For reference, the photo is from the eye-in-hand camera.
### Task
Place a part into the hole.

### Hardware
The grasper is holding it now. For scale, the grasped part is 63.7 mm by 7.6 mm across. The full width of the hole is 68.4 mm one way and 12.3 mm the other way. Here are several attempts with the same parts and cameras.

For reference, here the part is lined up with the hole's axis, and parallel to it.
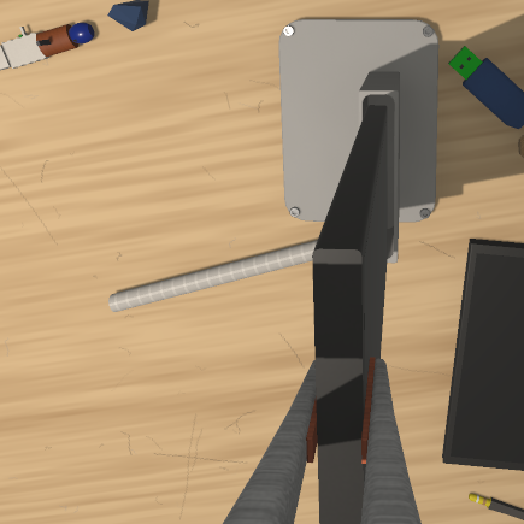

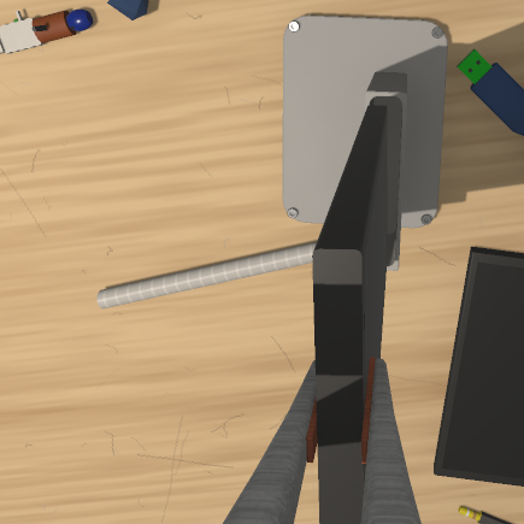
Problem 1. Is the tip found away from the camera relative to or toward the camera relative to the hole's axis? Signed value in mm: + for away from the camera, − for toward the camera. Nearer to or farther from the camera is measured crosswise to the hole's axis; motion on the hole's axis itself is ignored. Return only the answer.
+0.9

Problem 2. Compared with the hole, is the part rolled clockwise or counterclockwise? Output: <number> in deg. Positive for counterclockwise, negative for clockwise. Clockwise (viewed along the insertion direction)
+2
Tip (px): (377, 187)

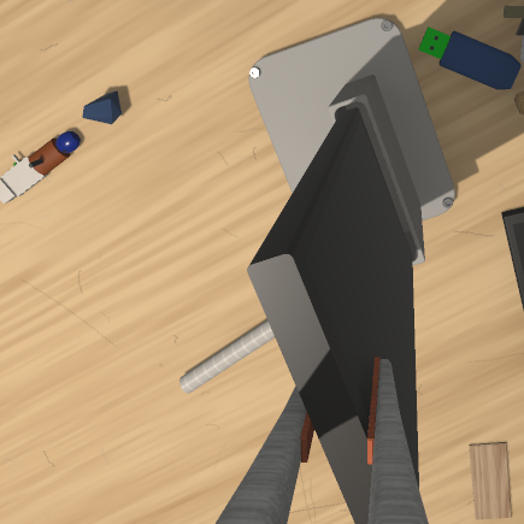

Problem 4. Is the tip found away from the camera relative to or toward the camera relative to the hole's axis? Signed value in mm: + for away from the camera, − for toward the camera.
-1.0

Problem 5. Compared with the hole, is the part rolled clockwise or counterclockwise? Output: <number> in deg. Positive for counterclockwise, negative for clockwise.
0
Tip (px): (377, 187)

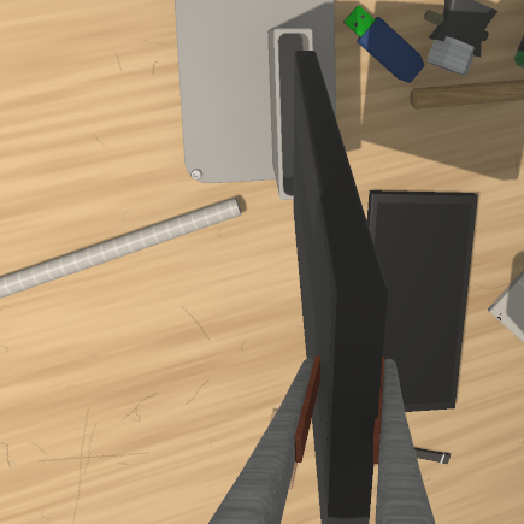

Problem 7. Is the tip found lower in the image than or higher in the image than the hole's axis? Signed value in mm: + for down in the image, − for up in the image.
+3.0

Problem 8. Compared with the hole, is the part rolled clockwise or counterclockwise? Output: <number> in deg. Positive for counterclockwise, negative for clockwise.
-1
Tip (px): (304, 135)

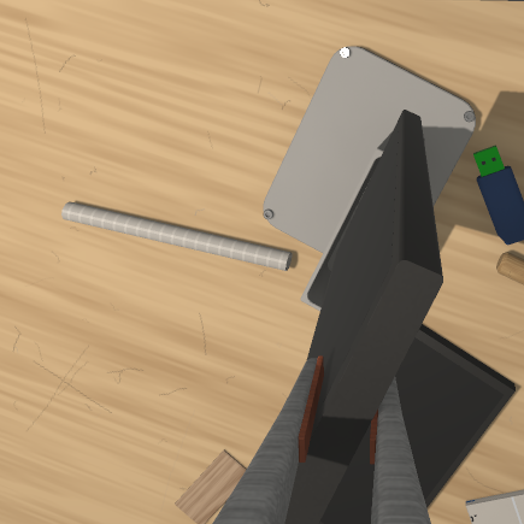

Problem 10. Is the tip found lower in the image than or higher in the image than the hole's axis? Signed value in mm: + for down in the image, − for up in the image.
-21.0

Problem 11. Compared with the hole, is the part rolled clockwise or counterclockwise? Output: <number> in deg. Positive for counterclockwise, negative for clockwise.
+2
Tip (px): (377, 187)

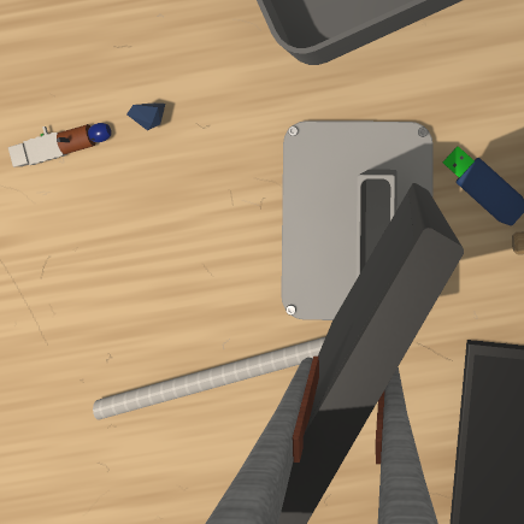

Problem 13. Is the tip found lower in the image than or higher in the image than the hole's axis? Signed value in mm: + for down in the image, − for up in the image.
-4.4

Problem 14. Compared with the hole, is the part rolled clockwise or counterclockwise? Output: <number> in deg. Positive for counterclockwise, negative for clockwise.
-30
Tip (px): (380, 257)

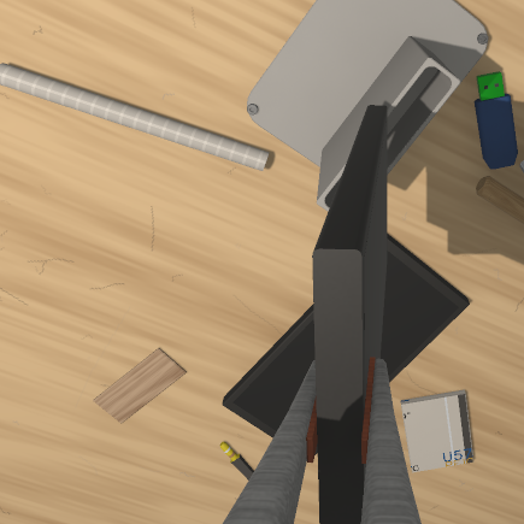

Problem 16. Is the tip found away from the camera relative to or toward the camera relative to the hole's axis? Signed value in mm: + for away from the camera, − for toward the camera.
+15.2

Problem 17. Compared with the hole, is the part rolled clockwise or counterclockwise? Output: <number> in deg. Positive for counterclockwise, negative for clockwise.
+37
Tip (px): (377, 187)

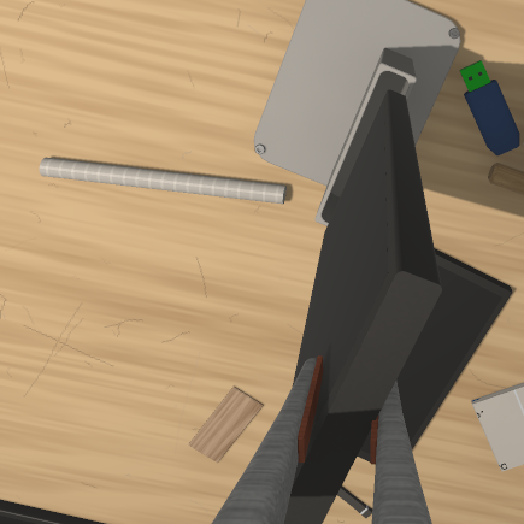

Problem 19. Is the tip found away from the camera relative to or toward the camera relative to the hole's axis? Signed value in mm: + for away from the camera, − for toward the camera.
+2.0

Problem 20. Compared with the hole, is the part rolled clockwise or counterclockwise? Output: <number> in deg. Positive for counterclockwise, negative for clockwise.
-1
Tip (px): (363, 167)
